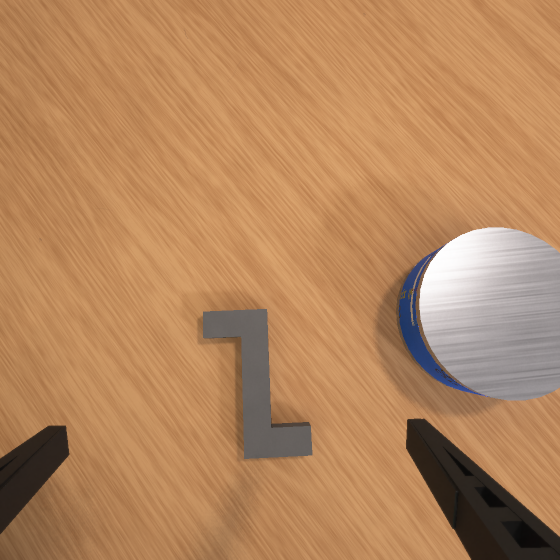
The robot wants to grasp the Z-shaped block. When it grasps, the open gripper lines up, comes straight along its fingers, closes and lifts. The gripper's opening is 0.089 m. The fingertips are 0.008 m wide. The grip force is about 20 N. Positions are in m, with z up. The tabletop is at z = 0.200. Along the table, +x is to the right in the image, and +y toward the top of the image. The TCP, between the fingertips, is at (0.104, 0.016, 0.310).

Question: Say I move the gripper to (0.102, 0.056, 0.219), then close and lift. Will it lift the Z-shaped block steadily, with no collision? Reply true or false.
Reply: false

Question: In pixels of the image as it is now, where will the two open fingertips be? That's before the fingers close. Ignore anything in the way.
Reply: (168, 316) and (336, 314)

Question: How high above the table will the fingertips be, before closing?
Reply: 0.019 m
